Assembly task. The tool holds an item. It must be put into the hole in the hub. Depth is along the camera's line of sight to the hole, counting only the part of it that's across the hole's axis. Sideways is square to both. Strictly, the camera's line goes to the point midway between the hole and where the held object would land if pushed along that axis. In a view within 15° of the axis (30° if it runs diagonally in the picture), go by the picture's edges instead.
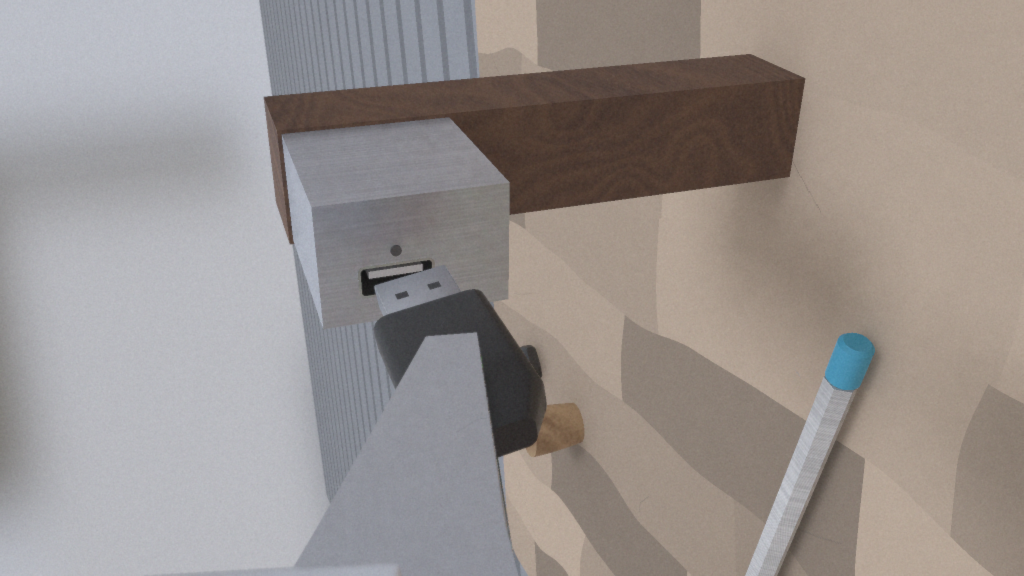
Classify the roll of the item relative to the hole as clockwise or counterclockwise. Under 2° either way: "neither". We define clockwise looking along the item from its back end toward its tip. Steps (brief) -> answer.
Across its tip, its midline runs from (376, 296) to (447, 275)
Matched to the hole, that would run from (375, 291) to (447, 280)
So it's rolled about 9° counterclockwise
=> counterclockwise

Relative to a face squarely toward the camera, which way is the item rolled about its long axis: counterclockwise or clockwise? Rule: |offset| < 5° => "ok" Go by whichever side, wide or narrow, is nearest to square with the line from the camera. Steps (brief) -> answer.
Across its tip, its midline runs from (376, 296) to (447, 275)
Square to the camera, that would run from (379, 303) to (444, 268)
So it's rolled about 13° clockwise
=> clockwise

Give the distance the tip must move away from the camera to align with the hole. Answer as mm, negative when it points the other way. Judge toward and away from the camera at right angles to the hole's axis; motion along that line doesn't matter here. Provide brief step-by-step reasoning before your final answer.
Tip at (412, 286), hole at (397, 277)
Gap along the axis ≈ 12.2 mm
Pushed straight in, it lands at (394, 254)
Its miss has a component of 21.9 px toward the camera
Scale that way ≈ 5.01 px/mm
Offset = 21.9 / 5.01 = 4.4 mm
=> 4.4

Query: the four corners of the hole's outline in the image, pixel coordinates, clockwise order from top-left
(360, 269), (431, 259), (432, 285), (362, 296)

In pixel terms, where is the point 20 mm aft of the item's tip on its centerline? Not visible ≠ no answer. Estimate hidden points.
(445, 348)

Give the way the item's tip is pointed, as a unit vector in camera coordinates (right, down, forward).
[-0.33, -0.44, 0.83]

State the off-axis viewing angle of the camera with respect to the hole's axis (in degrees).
30

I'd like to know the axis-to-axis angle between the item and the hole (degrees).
0
